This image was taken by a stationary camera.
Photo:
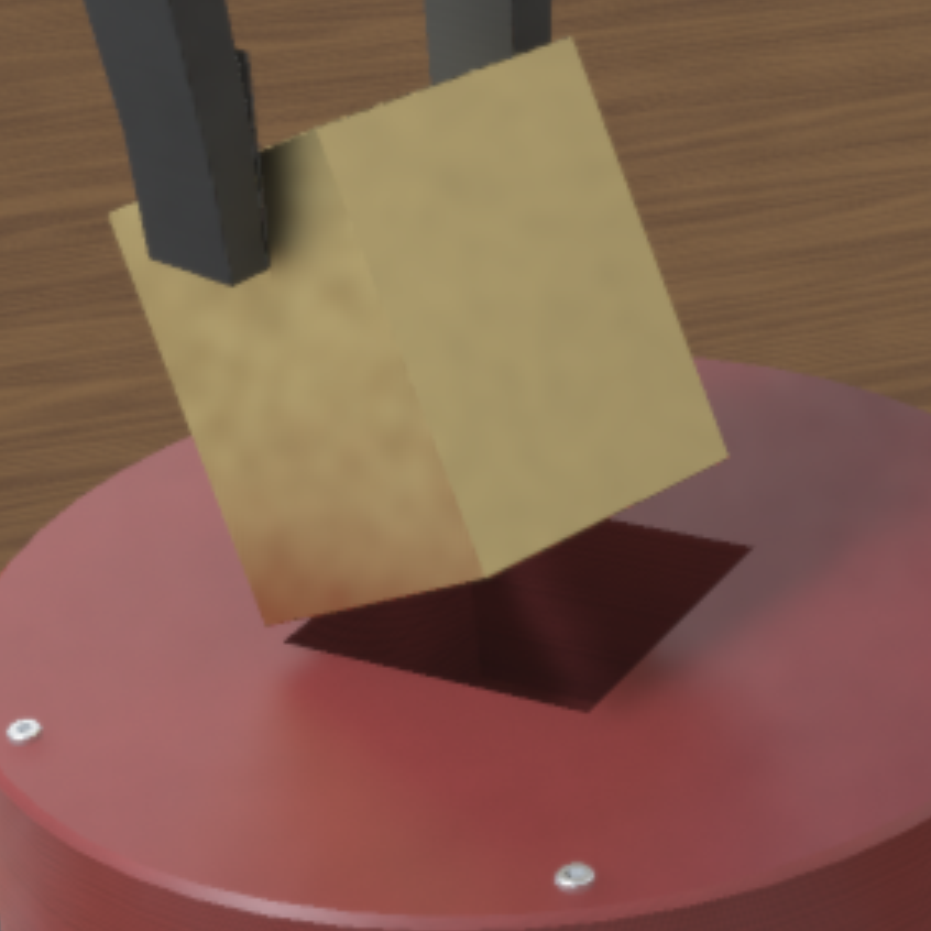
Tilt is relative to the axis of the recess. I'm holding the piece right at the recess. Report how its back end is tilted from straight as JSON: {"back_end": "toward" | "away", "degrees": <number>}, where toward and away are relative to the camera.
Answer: {"back_end": "away", "degrees": 21.5}
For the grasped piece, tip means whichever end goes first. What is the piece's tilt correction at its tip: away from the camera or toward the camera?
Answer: The tip needs 21.5° away from the camera.
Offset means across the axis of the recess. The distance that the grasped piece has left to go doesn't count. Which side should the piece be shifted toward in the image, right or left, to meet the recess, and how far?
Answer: Right, 3.1 mm
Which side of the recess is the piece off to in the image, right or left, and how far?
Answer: Left, 3.1 mm
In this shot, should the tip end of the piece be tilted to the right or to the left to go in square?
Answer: It should be tilted to the left.
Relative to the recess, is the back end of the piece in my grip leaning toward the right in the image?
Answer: No
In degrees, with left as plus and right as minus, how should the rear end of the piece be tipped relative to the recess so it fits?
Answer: -14.9°
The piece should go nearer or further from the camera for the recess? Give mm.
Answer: Further, 9.2 mm.
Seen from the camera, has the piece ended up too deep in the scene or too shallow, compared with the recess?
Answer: Too shallow
